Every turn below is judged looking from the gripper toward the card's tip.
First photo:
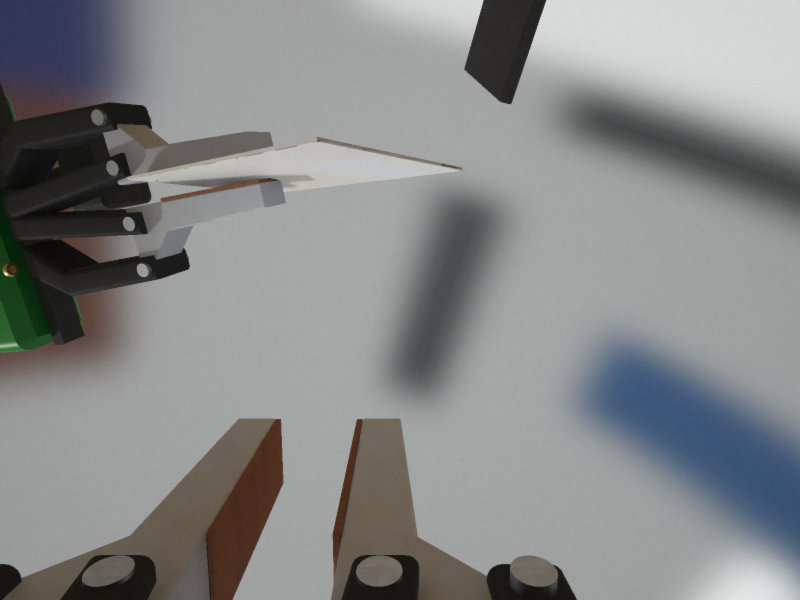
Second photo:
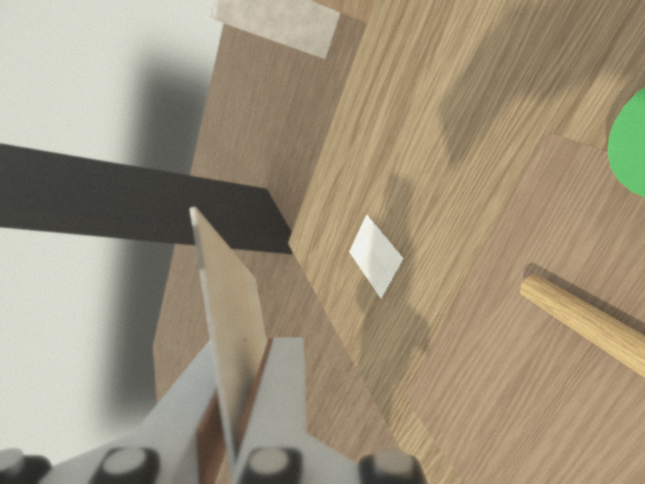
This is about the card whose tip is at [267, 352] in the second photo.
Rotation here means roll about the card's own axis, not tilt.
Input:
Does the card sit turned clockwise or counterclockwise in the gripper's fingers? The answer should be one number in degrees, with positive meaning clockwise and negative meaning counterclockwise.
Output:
-12
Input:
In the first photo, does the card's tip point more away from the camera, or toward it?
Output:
toward
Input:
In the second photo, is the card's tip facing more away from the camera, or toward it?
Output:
away
